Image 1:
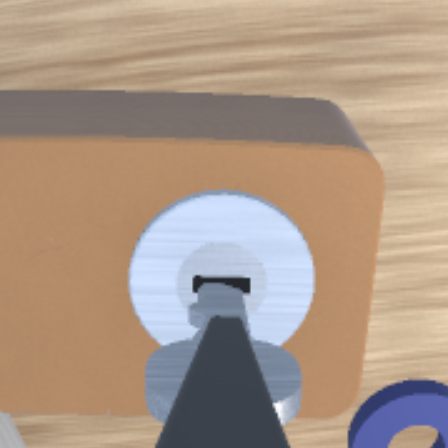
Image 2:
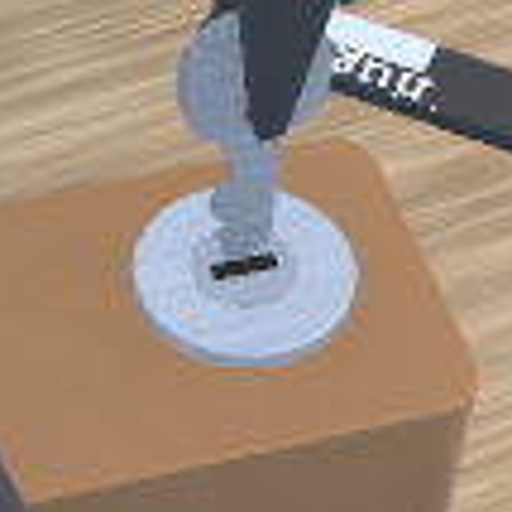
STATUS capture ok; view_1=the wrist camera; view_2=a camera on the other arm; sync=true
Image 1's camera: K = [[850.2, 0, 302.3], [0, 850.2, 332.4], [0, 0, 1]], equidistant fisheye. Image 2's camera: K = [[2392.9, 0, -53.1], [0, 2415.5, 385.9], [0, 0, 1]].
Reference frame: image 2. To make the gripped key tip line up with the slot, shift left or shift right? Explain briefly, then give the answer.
Leading end at (234, 253), slot at (243, 266)
Gap along the axis ≈ 2.9 mm
Pushed straight in, it lands at (233, 267)
Its miss has a component of 10.6 px left
Scale that way ≈ 7.31 px/mm
Offset = 10.6 / 7.31 = 1.5 mm
=> Right

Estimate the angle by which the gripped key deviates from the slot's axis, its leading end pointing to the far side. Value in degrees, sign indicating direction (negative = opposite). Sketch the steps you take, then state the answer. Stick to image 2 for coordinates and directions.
If it were straight, the gripped key would be seen about 42° from end-on
It's seen about 45° from end-on
Its rear end leans 45 - 42 = 3° to the far side, so its leading end points to the near side
=> -3

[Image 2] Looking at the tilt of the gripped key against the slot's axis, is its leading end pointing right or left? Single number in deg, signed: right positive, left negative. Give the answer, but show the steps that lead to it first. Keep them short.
Leading end at (234, 253)
20 mm back along its center line: (246, 144)
If it were straight, that would be at (243, 150)
The difference has a component of 2.3 px right
At about 7.72 px/mm, that's 2.3 / 7.72 = 0.3 mm
Its rear end leans asin(0.3 / 20) = 1° that way, so its leading end points left
=> -1

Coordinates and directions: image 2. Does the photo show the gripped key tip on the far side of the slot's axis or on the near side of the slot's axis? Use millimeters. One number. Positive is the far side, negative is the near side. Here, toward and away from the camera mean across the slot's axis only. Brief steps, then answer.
Image 2: leading end at (234, 253), slot at (243, 266)
Image 1: leading end at (212, 290), slot at (221, 284)
Let g be the gap along the axis, d the offset away from image 2's camera, and s the offset to the right in image 2
s ≈ -1.5 mm
In image 2 it looks 1.6 mm out along the axis: 0.66 g + 0.75 d = 1.6
In image 1 it looks 0.9 mm out along the axis: 0.4 g - 0.82 d + 0.4 s = 0.9
Solving: g = 2.9 mm, d = -0.4 mm
=> -0.4

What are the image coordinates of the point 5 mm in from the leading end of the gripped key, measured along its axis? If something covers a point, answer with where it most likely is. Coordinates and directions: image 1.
(214, 302)

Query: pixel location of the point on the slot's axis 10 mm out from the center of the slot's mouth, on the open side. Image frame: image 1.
(222, 311)

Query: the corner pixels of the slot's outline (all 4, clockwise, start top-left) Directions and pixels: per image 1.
(193, 275), (250, 277), (249, 293), (192, 292)

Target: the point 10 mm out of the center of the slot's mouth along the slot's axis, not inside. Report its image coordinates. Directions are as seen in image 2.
(248, 217)

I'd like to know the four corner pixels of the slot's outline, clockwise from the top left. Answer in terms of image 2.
(208, 265), (273, 251), (279, 267), (214, 281)

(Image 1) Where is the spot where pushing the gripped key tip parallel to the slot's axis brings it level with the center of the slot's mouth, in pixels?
(212, 283)
